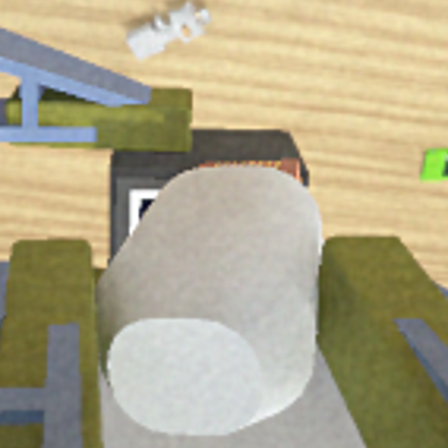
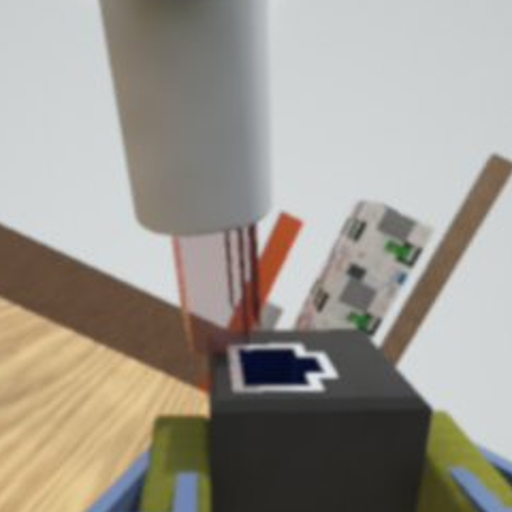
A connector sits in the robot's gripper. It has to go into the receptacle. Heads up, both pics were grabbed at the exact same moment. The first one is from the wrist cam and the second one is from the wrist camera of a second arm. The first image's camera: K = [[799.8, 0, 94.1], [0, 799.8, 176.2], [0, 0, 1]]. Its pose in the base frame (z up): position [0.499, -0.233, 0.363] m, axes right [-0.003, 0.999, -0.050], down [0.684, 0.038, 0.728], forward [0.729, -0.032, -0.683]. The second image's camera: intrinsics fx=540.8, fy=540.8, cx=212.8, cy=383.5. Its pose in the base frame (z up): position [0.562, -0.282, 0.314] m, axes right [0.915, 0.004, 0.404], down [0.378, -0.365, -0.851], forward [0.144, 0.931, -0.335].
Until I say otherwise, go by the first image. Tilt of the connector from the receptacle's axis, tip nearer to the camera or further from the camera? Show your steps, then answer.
Tip at [250, 187]
30 mm back along its center line: [212, 295]
If it were straight, that would be at [288, 326]
The difference has a component of 36.4 px nearer to the camera
At about 10.21 px/mm, that's 36.4 / 10.21 = 3.6 mm
Its back end leans asin(3.6 / 30) = 7° that way, so its tip points further from the camera
=> Further
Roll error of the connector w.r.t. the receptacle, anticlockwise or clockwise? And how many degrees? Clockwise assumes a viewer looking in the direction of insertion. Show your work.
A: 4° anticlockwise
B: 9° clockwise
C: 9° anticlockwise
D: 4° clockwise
Across its tip, its midline runs from [202, 189] to [301, 185]
Matched to the receptacle, that would run from [202, 182] to [300, 192]
So it's rolled about 9° anticlockwise
=> C
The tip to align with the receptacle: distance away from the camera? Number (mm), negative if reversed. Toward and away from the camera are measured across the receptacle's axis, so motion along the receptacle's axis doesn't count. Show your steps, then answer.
The first image: tip at [250, 187], receptacle at [187, 226]
The second image: tip at [213, 329], receptacle at [270, 365]
Let g be the gap along the axis, d the offset away from the first image's camera, and s the offset to the right in the first image
s ≈ 8.3 mm
In the first image it looks -4.0 mm out along the axis: 0.43 g + 0.9 d - 0.09 s = -4.0
In the second image it looks 4.4 mm out along the axis: 0.93 g + 0.12 d + 0.34 s = 4.4
Solving: g = 2.3 mm, d = -4.7 mm
=> 4.7
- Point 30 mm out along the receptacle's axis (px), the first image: [198, 370]
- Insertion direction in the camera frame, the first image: [0.07, -0.38, 0.92]
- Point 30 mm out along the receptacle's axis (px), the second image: [280, 62]
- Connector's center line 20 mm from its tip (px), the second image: [196, 160]
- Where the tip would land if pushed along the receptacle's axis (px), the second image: [213, 346]
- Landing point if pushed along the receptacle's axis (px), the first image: [248, 180]
